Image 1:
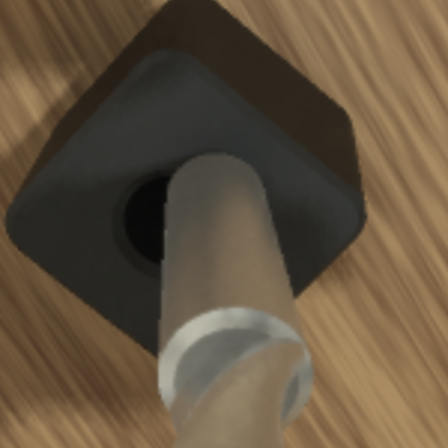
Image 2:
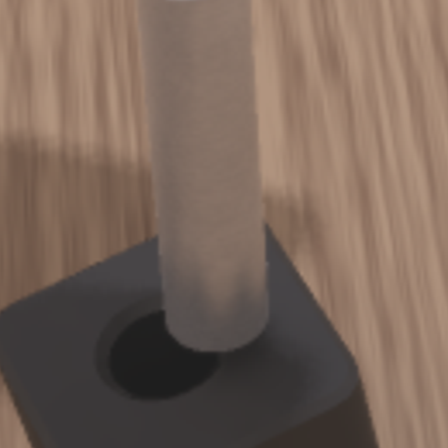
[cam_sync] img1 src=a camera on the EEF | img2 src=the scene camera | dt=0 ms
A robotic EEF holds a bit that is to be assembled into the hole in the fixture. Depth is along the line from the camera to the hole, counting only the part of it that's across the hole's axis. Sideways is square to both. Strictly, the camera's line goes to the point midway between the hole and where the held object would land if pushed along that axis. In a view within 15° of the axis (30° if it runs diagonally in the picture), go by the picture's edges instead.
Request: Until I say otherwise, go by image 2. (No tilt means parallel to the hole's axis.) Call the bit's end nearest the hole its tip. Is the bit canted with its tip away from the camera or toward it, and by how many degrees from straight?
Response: Tip toward the camera, 3°

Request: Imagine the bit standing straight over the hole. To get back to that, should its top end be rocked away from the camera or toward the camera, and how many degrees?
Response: Toward the camera, 3 degrees.

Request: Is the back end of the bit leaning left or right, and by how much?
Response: Right, 9°

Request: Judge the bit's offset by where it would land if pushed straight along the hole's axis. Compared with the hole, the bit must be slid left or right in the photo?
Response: Left

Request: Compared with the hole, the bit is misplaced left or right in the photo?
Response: Right

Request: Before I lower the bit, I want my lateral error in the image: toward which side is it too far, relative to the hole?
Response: The right.
